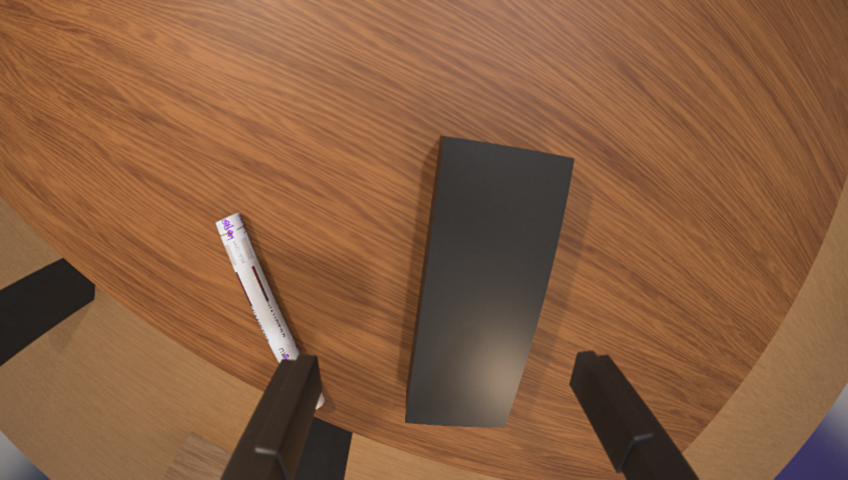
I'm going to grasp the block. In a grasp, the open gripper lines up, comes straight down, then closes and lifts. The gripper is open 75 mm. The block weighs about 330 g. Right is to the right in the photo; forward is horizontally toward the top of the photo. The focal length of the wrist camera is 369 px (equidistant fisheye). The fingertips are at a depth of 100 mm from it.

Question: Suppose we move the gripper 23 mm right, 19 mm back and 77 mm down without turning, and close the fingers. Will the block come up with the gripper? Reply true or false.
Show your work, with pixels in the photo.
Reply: Open fingertips: (407, 310) and (553, 308)
Their height above the table: 41 mm
Way in: clear.
Between the pads: nothing. They close 7 mm short of it.
Answer: false

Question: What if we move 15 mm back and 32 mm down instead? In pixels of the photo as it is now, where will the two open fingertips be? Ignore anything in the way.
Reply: (344, 355) and (536, 353)

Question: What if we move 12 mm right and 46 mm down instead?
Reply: (376, 303) and (558, 301)

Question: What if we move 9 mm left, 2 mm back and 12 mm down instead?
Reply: (303, 352) and (533, 353)

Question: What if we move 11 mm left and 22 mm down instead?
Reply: (304, 333) and (520, 334)

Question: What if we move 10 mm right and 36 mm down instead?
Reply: (367, 315) and (561, 313)

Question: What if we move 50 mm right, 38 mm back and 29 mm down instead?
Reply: (470, 403) and (630, 386)

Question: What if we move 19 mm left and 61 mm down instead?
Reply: (310, 288) and (480, 290)

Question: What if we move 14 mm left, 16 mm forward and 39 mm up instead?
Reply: (204, 415) and (592, 422)
